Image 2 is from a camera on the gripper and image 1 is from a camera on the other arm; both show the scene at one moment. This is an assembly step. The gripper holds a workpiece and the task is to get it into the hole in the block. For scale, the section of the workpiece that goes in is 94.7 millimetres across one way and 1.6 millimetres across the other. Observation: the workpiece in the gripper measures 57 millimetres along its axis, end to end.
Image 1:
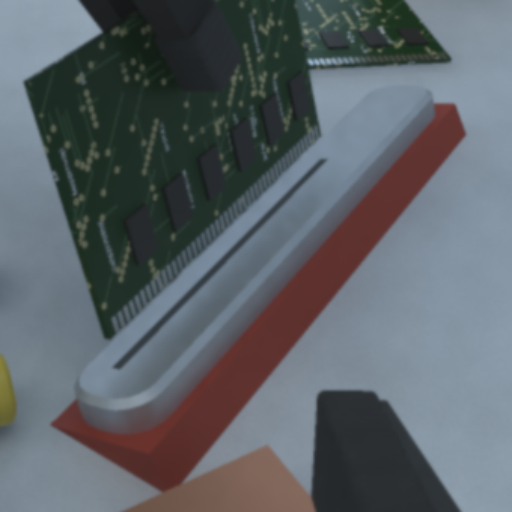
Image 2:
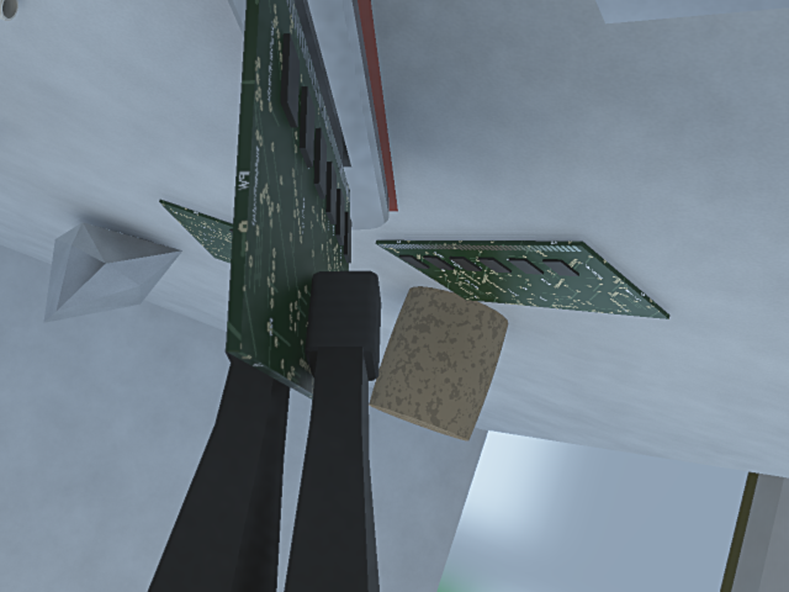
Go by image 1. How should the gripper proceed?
It's lined up and straight, so slide it straight in.
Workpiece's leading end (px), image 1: (227, 224)
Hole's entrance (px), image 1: (234, 249)
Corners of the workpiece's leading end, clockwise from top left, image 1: (111, 332), (312, 140), (317, 140), (117, 334)
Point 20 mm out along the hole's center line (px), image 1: (215, 175)
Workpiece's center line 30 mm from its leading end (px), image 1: (198, 108)
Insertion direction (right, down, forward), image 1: [0.25, 0.88, 0.40]
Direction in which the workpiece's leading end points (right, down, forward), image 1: [0.25, 0.88, 0.40]
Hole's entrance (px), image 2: (318, 64)
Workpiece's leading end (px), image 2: (318, 95)
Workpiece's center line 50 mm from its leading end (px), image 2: (310, 354)
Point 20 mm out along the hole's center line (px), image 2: (315, 159)
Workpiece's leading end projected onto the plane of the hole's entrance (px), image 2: (319, 64)
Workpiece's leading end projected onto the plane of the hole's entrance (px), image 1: (233, 249)
